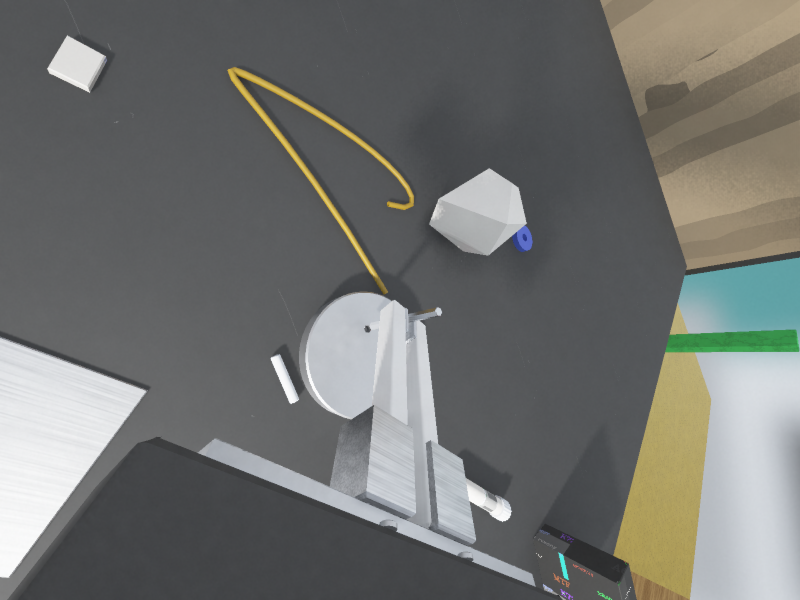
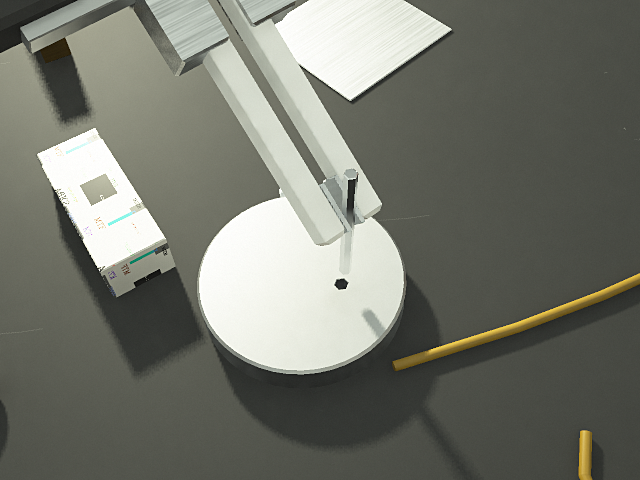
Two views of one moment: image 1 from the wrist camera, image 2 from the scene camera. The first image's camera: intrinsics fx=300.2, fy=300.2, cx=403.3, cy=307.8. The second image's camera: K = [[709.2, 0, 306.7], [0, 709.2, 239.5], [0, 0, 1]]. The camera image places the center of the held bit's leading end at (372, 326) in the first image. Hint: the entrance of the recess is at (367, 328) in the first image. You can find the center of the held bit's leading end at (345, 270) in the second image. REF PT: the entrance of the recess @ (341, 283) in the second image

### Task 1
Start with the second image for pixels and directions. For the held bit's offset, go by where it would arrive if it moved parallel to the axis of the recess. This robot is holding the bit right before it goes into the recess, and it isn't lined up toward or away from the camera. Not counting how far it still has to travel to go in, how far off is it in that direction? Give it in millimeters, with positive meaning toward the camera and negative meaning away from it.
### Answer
-1.2 mm

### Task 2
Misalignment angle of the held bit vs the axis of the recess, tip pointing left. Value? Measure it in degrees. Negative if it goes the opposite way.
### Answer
2

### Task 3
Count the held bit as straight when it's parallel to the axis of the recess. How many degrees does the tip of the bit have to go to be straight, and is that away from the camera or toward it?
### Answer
2°, toward the camera

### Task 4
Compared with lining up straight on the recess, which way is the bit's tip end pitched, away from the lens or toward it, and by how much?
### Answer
Away from the lens, 2°
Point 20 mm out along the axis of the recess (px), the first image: (381, 326)
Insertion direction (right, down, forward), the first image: [-0.58, 0.12, 0.80]
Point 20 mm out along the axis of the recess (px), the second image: (341, 259)
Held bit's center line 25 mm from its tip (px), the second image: (347, 239)
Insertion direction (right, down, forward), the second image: [0.04, 0.57, 0.82]
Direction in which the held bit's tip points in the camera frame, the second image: [0.02, 0.53, 0.85]
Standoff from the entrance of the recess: 0.0095 m
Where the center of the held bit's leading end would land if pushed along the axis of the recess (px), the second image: (345, 281)
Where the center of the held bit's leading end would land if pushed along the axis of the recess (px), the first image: (365, 327)
